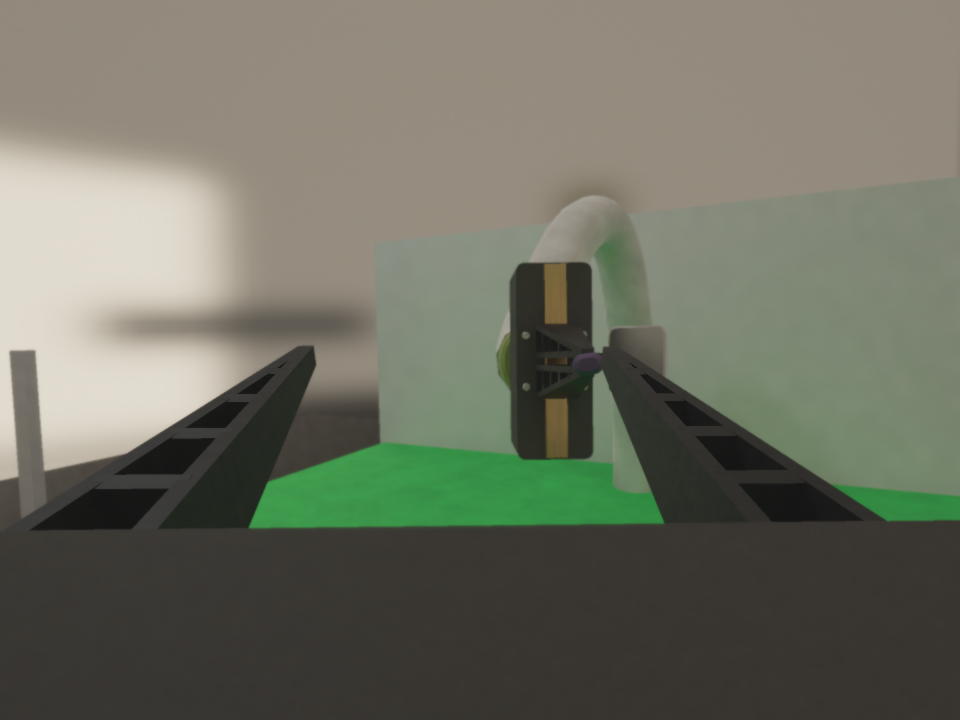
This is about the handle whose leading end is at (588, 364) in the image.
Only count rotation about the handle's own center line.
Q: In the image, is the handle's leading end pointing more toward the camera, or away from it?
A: Toward

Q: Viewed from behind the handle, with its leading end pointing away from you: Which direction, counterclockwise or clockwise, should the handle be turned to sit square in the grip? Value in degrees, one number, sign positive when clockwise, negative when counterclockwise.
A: -7.9

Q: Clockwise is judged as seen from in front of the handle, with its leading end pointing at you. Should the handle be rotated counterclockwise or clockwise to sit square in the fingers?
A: Clockwise

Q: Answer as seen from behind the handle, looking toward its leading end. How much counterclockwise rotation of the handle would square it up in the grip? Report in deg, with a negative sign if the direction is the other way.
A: 7.9

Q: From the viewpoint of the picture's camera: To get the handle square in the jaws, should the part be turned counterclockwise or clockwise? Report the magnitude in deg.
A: Clockwise, 7.9°
